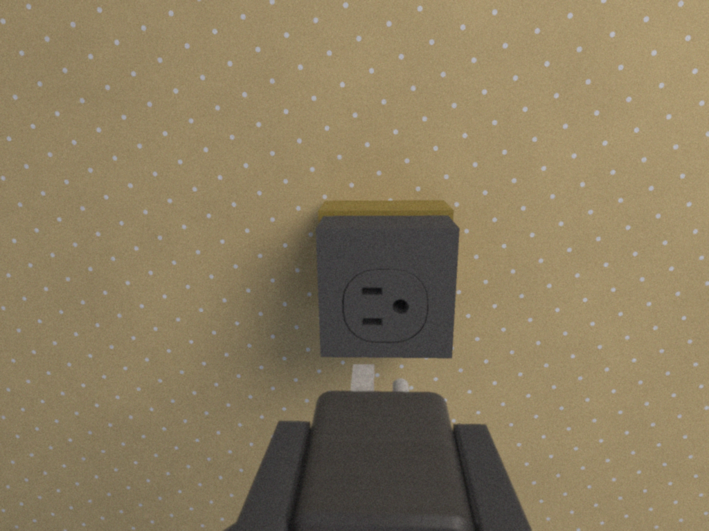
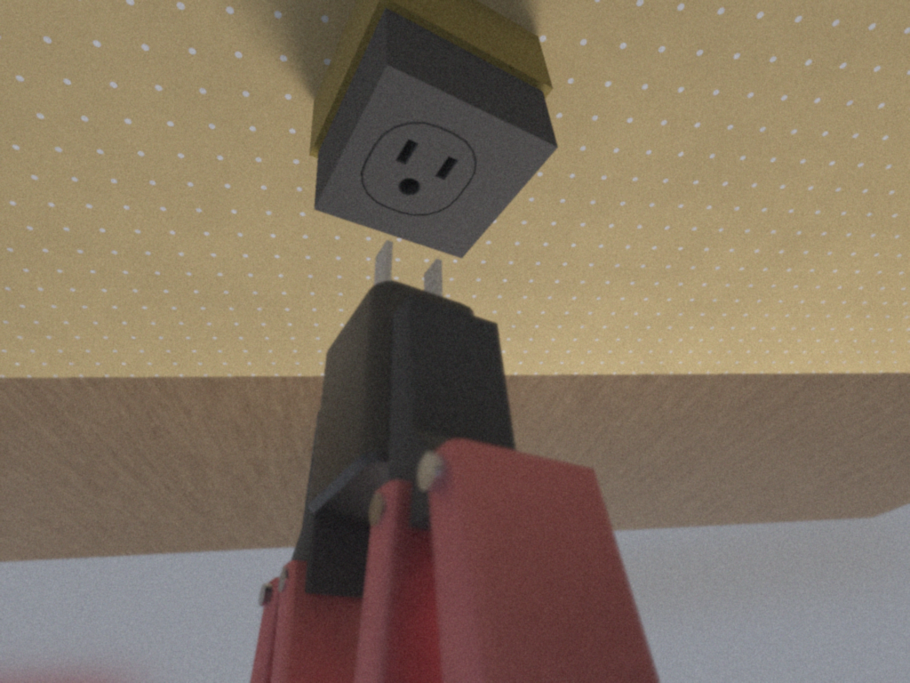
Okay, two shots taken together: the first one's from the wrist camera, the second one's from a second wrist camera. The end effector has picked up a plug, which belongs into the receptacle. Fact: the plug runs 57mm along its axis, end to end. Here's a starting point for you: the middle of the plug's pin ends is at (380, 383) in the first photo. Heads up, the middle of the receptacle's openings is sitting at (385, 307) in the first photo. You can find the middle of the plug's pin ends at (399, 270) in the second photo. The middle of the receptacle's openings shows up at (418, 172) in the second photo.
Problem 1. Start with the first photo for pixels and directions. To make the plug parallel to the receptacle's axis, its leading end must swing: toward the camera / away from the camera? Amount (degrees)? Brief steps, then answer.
If it were straight, the plug would be seen about 32° from end-on
It's seen about 36° from end-on
Its rear end leans 36 - 32 = 4° away from the camera, so its leading end points toward the camera
So: away, 4 deg
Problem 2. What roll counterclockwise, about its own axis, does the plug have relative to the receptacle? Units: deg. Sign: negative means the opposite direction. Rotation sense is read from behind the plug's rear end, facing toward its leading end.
+1
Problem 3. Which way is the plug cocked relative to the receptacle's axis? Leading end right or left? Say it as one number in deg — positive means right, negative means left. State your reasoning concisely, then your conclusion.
Leading end at (380, 383)
30 mm back along its center line: (381, 458)
If it were straight, that would be at (382, 451)
The difference has a component of 2.0 px left
At about 4.17 px/mm, that's 2.0 / 4.17 = 0.5 mm
Its rear end leans asin(0.5 / 30) = 1° that way, so its leading end points right
So: +1
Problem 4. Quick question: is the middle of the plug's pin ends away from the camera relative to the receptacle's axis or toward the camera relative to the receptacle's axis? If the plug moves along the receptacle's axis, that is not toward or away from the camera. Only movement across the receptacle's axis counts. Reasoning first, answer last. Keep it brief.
The first photo: leading end at (380, 383), receptacle at (385, 307)
The second photo: leading end at (399, 270), receptacle at (418, 172)
Let g be the gap along the axis, d the offset away from the first photo's camera, and s the offset to the right in the first photo
s ≈ -2.6 mm
In the first photo it looks 23.2 mm out along the axis: 0.38 g + 0.93 d + 0.02 s = 23.2
In the second photo it looks 22.3 mm out along the axis: 0.66 g - 0.35 d + 0.67 s = 22.3
Solving: g = 40.8 mm, d = 8.3 mm
So: away
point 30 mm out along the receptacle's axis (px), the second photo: (423, 251)
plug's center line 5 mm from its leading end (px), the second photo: (399, 286)
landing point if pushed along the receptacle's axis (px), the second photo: (395, 156)
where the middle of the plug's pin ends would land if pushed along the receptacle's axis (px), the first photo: (379, 327)
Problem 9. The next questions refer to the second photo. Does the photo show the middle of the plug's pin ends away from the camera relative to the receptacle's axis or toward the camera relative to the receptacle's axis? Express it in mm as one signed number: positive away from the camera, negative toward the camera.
-6.0
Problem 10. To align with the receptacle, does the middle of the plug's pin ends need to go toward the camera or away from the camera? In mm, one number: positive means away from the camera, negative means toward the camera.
+6.0
